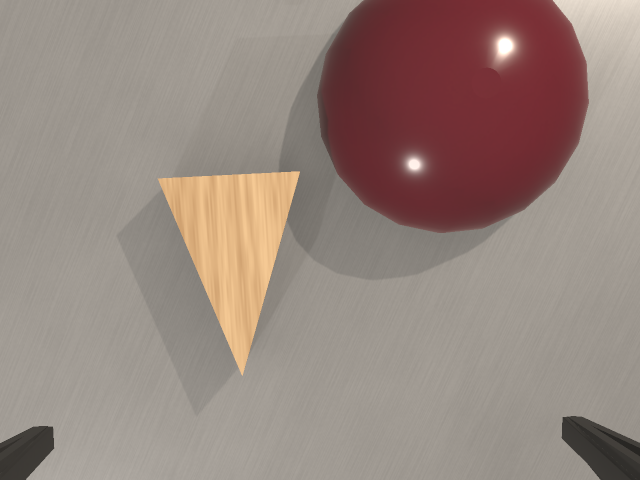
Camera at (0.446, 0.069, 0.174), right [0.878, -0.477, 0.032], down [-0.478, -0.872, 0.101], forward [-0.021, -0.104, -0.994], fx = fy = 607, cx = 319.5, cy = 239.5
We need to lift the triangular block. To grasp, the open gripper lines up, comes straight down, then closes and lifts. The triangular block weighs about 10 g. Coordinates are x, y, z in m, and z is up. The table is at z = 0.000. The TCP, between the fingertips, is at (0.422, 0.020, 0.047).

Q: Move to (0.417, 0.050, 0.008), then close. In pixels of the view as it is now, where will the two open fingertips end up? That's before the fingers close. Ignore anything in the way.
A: (38, 292) and (438, 287)

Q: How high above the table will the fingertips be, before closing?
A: 0.008 m

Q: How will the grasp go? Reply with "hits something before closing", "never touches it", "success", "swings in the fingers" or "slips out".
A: success

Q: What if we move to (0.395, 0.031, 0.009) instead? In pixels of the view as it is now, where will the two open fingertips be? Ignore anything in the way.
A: (4, 391) and (401, 384)

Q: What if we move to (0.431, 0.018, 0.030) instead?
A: (121, 398) and (570, 391)

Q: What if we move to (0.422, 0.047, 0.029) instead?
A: (26, 311) and (482, 306)

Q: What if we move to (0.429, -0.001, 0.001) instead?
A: (174, 419) and (545, 412)
